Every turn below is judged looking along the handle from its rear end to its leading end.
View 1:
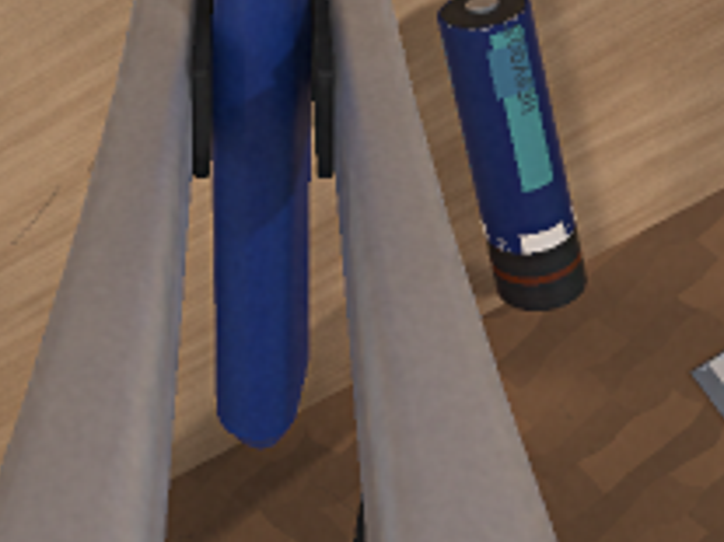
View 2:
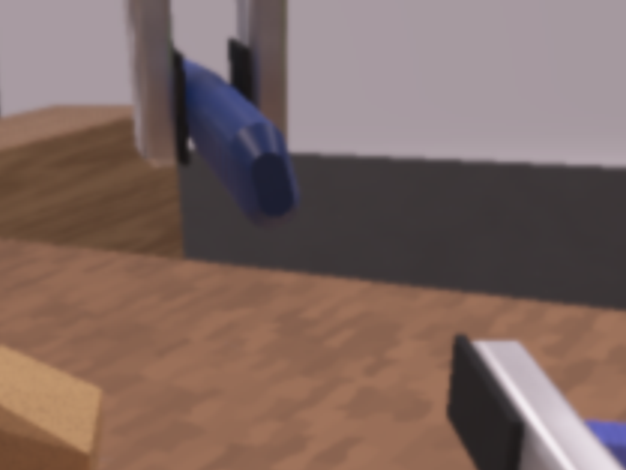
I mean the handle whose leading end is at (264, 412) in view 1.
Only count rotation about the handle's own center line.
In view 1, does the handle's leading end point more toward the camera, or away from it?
Away
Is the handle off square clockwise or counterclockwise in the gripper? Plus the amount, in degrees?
Clockwise, 11.5 deg
